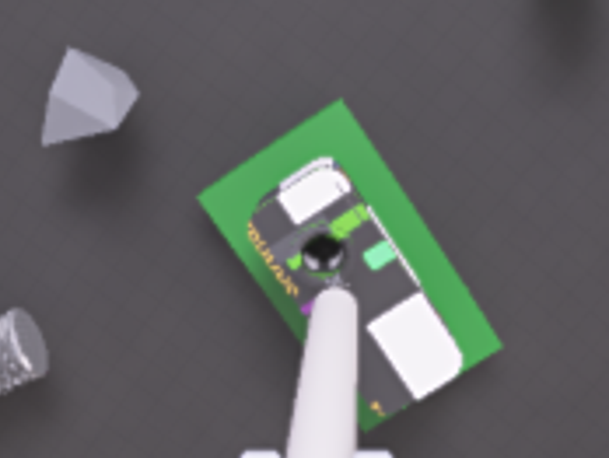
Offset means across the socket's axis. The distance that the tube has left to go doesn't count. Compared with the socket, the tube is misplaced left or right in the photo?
Right

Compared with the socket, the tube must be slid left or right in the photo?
Left

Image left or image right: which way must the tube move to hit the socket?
Image left

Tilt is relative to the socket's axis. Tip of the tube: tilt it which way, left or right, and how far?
2° to the left

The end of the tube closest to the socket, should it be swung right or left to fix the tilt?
It should be swung left.

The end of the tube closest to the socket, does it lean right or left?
It leans right.

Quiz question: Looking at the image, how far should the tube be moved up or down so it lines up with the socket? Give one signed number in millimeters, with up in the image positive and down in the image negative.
+12.1 mm

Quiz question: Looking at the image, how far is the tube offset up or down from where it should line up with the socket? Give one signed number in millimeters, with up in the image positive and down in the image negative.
-12.1 mm
